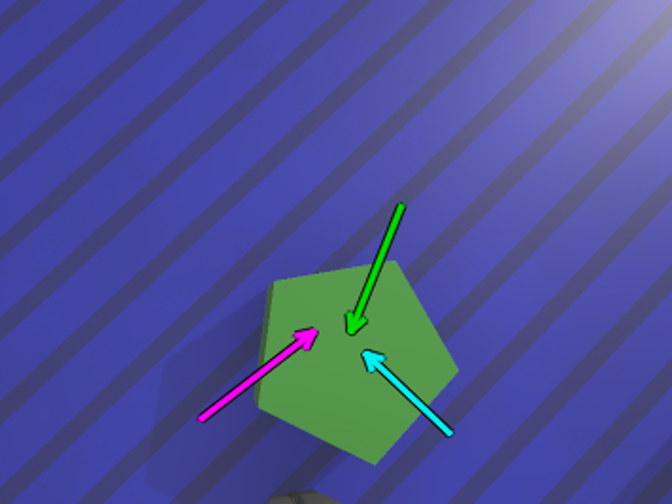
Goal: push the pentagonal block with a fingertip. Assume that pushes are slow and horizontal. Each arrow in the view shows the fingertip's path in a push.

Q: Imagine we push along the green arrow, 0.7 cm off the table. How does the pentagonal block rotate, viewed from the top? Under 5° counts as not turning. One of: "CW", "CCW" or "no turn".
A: no turn

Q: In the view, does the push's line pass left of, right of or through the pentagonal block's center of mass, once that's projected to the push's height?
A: Through it

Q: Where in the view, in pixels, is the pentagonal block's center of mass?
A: [344, 354]

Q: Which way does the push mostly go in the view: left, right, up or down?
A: down

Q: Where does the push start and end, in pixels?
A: From [401, 206] to [351, 331]
